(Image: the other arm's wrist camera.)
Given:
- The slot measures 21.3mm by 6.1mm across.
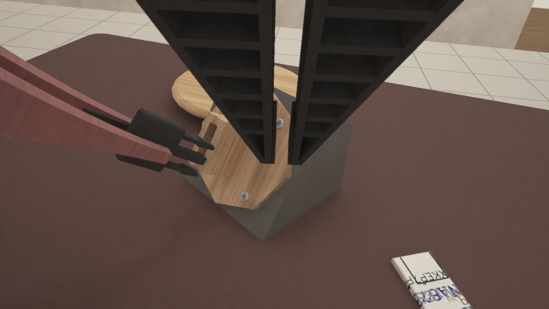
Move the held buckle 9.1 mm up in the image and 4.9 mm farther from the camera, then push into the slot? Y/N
No. Tilt the held buckle's back end 8° down in the image and 7° closer to the camera, pivoting on its tip. Twist it 7° counterclockwise, as seen from its back end. Then make that move, and guide it straight in.
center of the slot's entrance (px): (205, 142)
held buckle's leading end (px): (203, 159)
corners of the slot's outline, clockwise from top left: (210, 121), (217, 126), (201, 162), (194, 157)
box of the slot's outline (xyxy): [194, 121, 217, 162]
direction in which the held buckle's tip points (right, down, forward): [0.63, 0.28, 0.72]
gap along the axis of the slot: 4.0 mm
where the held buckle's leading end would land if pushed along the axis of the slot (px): (209, 160)
